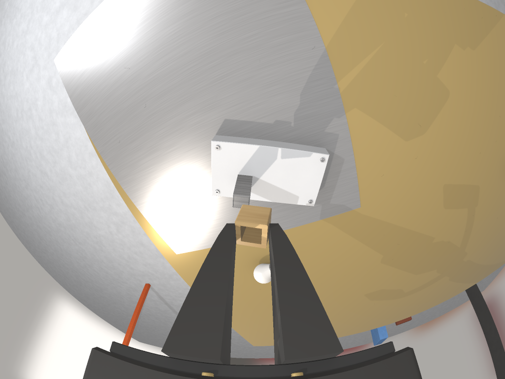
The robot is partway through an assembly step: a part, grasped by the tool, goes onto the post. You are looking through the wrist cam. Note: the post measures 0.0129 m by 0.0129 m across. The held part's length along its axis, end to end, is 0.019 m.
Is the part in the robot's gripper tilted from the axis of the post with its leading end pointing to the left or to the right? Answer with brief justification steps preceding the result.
Leading end at (256, 217)
10 mm back along its center line: (253, 226)
If it were straight, that would be at (256, 227)
The difference has a component of 2.2 px to the left
At about 1.42 px/mm, that's 2.2 / 1.42 = 1.5 mm
Its back end leans asin(1.5 / 10) = 9° that way, so its leading end points to the right
Final answer: right

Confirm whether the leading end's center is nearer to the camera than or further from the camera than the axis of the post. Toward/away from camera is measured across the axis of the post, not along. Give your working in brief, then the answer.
Leading end at (256, 217), post at (241, 202)
Gap along the axis ≈ 10.3 mm
Pushed straight on, it lands at (257, 209)
Its miss has a component of 4.8 px further from the camera
Scale that way ≈ 1.02 px/mm
Offset = 4.8 / 1.02 = 4.7 mm
Final answer: further

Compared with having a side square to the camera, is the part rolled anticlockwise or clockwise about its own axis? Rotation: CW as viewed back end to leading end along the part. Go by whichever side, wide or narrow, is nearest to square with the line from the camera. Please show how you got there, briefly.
Across its leading end, its midline runs from (242, 215) to (271, 219)
Square to the camera, that would run from (242, 213) to (270, 222)
So it's rolled about 13° anticlockwise
Final answer: anticlockwise

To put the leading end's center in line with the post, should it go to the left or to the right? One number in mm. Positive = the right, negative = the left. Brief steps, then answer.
Leading end at (256, 217), post at (241, 202)
Gap along the axis ≈ 10.3 mm
Pushed straight on, it lands at (257, 209)
Its miss has a component of 16.8 px to the right
Scale that way ≈ 1.29 px/mm
Offset = 16.8 / 1.29 = 13.0 mm
Final answer: -13.0

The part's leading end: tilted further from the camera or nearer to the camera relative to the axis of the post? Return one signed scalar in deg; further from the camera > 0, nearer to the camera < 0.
2

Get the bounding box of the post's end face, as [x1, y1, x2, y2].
[233, 195, 248, 208]

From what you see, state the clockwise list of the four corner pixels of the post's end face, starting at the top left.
(234, 195), (248, 197), (247, 208), (233, 207)

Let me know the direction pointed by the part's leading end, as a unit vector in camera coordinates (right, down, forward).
[0.21, -0.50, 0.84]

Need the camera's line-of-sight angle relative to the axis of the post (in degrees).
38°

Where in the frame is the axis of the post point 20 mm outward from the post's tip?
(238, 219)
